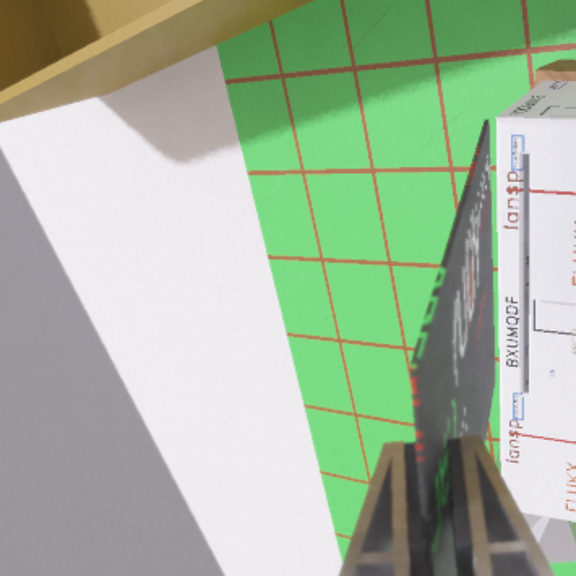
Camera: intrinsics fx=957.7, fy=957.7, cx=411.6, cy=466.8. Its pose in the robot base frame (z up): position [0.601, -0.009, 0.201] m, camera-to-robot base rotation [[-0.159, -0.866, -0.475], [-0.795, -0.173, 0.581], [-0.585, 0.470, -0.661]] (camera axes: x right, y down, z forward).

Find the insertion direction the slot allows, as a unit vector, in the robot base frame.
[0.03, 0.24, -0.97]
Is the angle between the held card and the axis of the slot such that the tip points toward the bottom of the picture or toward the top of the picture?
Up
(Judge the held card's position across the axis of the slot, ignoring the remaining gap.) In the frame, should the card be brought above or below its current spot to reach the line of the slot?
Below
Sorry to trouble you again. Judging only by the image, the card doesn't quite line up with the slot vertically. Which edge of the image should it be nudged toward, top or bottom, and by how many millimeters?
Bottom, 11.8 mm
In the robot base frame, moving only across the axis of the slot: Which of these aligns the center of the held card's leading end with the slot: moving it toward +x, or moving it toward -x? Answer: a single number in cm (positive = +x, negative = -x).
-1.21
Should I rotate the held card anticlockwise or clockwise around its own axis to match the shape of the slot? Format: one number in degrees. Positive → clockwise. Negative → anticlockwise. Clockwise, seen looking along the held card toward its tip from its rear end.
0
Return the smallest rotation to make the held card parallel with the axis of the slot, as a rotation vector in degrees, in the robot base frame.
[-13, 5, 1]
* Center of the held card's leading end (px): (490, 260)
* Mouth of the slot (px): (525, 283)
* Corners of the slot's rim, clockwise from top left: (522, 159), (529, 159), (528, 391), (522, 390)
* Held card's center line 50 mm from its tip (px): (461, 399)
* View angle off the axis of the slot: 27°
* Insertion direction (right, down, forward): [0.38, -0.52, 0.77]
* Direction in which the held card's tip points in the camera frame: [0.15, -0.60, 0.79]
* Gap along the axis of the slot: 1.86 cm
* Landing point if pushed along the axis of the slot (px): (518, 228)
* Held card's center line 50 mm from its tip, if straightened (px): (389, 375)
